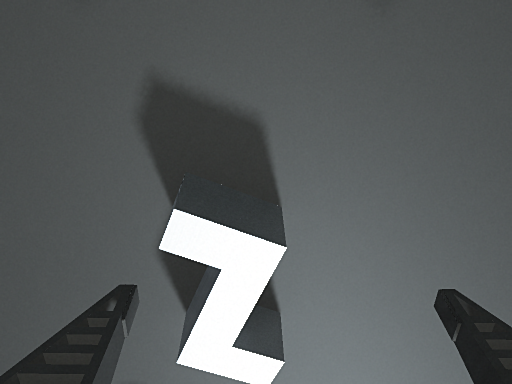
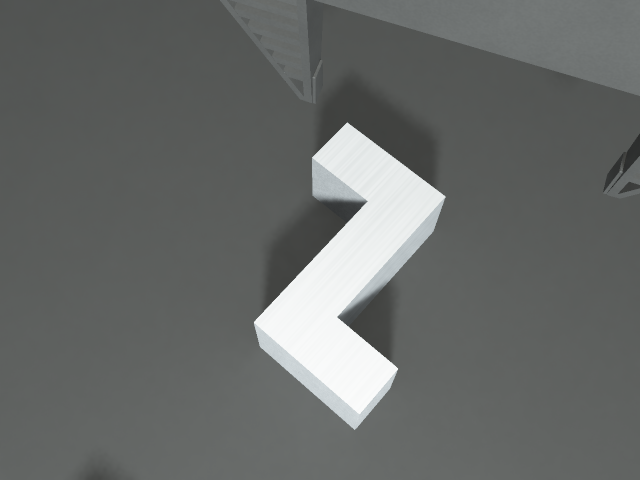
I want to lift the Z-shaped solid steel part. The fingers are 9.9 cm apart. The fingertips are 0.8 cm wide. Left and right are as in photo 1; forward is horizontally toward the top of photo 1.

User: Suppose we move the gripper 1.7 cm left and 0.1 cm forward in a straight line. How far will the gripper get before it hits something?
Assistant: All the way
